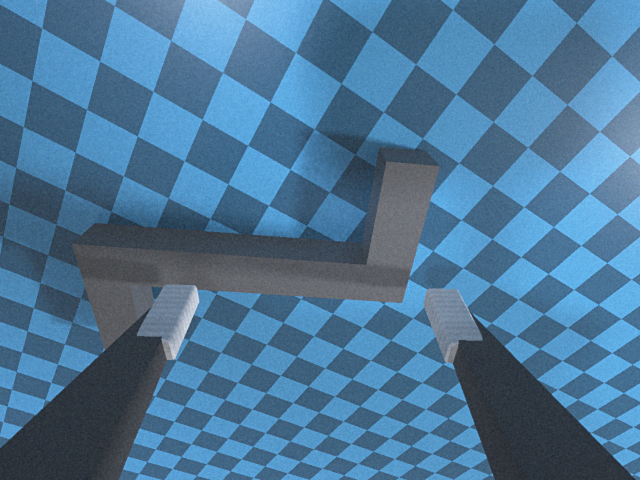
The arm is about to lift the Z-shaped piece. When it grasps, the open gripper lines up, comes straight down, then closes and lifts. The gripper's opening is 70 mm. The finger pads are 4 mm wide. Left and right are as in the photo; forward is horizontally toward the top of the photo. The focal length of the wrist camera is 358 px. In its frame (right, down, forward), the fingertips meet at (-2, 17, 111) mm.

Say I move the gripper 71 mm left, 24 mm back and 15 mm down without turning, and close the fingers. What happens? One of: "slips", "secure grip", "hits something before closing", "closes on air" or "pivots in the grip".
secure grip

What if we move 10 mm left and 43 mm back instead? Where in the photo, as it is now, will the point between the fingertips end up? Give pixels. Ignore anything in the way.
(287, 385)
